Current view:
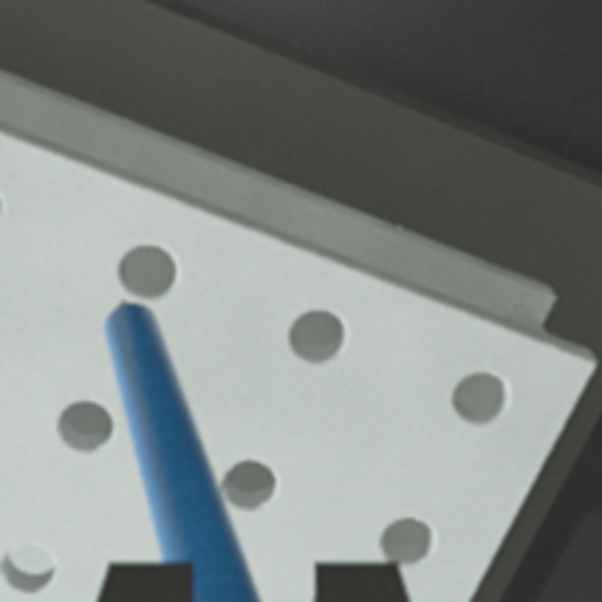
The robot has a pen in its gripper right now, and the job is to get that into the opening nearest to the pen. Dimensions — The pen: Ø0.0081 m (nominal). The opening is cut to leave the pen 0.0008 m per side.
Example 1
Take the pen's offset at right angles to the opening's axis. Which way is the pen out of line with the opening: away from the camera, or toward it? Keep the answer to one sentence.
It is out of line toward the camera.
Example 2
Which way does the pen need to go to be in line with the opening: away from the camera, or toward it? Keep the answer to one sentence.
It needs to go away from the camera.
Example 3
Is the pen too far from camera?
No
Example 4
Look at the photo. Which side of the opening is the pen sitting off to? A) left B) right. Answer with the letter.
A
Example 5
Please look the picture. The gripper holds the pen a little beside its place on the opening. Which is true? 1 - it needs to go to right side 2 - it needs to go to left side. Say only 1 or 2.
1
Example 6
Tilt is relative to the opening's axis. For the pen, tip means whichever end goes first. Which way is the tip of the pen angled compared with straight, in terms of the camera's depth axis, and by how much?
Away from the camera, 4°
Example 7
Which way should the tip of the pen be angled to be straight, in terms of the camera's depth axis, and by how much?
Toward the camera, 4°
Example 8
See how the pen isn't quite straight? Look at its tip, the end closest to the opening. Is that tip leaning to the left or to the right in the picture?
Left
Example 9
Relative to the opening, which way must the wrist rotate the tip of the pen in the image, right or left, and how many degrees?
Right, 11 degrees
